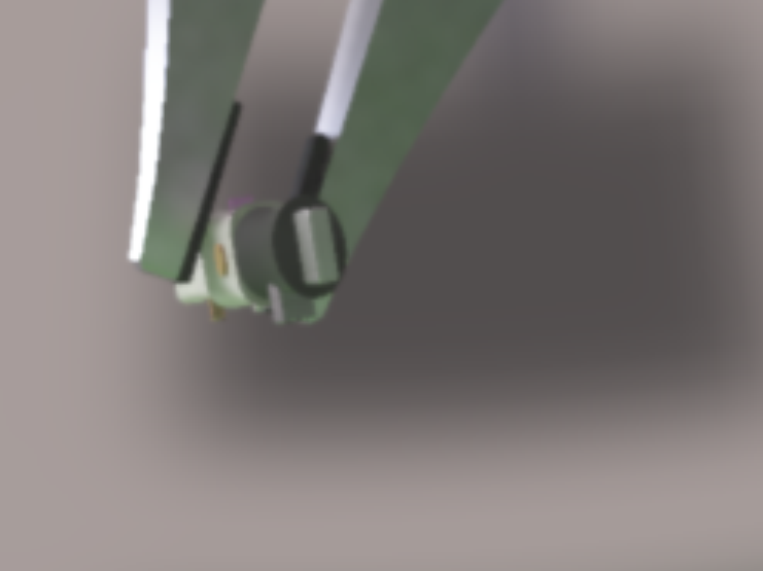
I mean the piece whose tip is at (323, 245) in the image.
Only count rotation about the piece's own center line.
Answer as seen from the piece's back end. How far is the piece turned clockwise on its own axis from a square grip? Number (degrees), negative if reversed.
26

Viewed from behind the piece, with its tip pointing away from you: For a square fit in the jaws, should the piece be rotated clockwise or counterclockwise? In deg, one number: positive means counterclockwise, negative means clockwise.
26

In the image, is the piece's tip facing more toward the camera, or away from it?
Toward

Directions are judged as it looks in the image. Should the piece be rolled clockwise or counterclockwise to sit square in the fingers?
Clockwise
